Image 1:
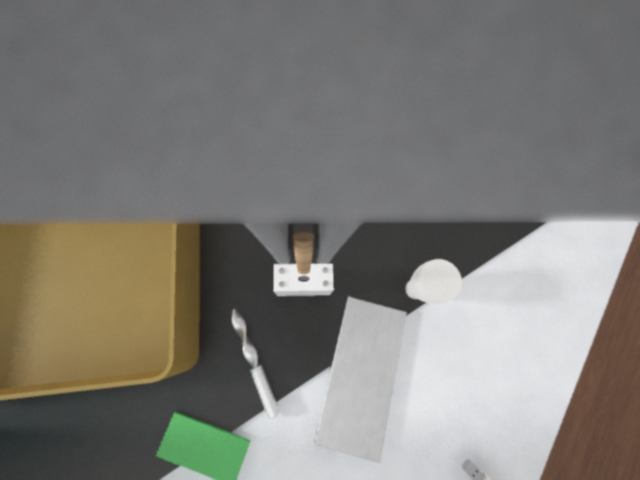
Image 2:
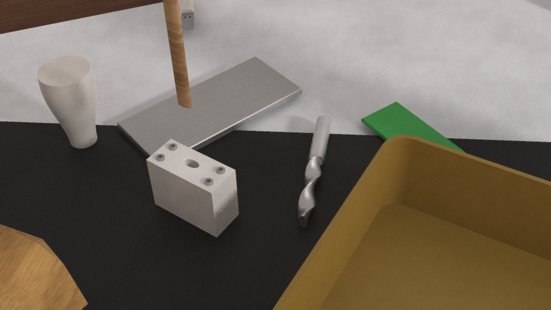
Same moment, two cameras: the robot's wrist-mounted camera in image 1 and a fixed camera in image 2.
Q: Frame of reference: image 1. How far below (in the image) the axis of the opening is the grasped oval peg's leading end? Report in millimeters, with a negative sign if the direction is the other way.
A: 1
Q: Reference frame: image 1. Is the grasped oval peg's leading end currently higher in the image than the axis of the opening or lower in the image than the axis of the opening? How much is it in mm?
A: Lower, 1 mm
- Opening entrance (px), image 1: (303, 278)
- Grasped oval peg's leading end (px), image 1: (303, 271)
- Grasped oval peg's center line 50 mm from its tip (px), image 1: (303, 251)
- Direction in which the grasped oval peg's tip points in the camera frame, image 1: [-0.05, 0.27, 0.96]
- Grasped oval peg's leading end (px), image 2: (184, 104)
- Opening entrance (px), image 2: (191, 163)
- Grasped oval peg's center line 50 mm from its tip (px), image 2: (171, 10)
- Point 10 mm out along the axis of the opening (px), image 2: (189, 148)
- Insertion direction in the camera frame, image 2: [0.02, 0.73, 0.69]
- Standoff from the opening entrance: 37 mm
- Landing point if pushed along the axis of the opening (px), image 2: (193, 161)
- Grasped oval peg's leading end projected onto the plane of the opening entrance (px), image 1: (303, 280)
